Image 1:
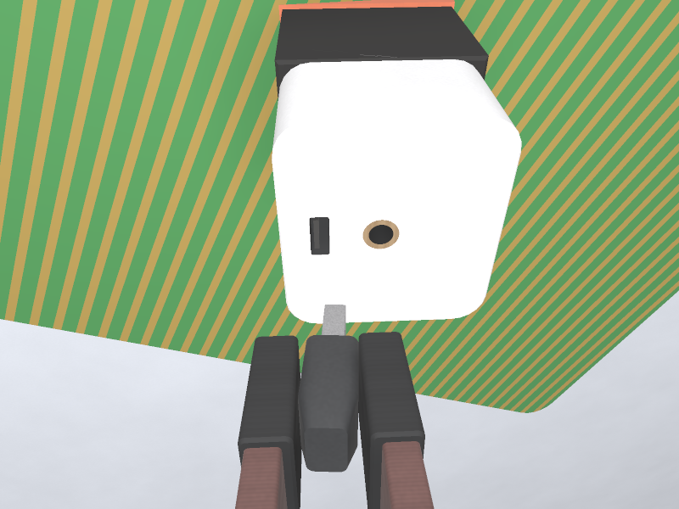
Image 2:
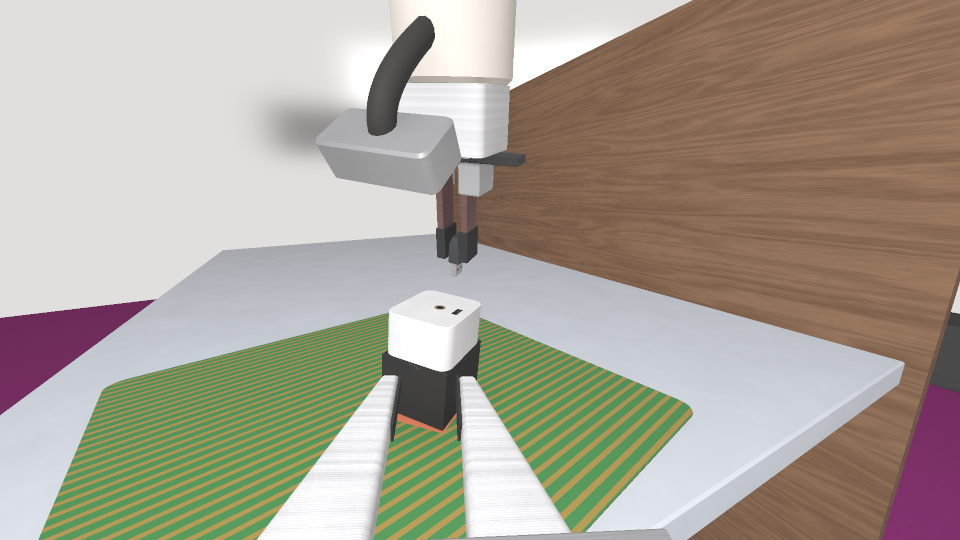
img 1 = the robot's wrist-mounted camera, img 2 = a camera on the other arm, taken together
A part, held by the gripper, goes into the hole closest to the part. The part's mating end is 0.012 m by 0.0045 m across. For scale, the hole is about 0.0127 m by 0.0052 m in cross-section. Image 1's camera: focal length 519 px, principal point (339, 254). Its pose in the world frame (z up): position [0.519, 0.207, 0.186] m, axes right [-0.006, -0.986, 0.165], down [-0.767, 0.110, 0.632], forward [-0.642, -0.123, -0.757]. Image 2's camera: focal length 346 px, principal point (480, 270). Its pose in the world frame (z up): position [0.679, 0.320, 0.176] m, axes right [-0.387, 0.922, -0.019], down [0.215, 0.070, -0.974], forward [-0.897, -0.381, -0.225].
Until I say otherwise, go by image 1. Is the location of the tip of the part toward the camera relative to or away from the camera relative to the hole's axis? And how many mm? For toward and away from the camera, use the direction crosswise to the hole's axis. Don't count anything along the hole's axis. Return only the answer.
Toward, 0.9 mm
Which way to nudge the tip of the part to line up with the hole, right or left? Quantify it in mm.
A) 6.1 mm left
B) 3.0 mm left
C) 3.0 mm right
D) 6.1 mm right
B
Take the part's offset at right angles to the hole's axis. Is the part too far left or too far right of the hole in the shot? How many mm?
Right, 3.0 mm
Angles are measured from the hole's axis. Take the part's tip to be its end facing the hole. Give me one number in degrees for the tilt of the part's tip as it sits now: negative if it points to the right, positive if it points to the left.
-4°
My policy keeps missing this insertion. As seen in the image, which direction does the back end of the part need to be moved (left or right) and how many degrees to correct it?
Right, 4 degrees
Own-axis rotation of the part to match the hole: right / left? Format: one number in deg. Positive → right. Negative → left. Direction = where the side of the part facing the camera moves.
0
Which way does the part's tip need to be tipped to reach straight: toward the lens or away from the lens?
Toward the lens, by 11°.
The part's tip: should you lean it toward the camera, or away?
toward
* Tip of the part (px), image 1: (335, 326)
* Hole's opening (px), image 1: (319, 236)
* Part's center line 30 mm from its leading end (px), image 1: (327, 435)
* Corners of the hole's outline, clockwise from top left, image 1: (309, 217), (329, 216), (329, 254), (311, 255)
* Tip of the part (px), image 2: (456, 273)
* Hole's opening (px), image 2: (457, 311)
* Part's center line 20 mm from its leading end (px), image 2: (457, 251)
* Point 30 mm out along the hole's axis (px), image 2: (459, 277)
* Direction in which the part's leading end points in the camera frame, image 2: [-0.09, 0.88, 0.47]
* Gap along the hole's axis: 33.3 mm
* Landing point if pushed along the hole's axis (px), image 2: (453, 311)
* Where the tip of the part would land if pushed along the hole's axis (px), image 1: (331, 233)
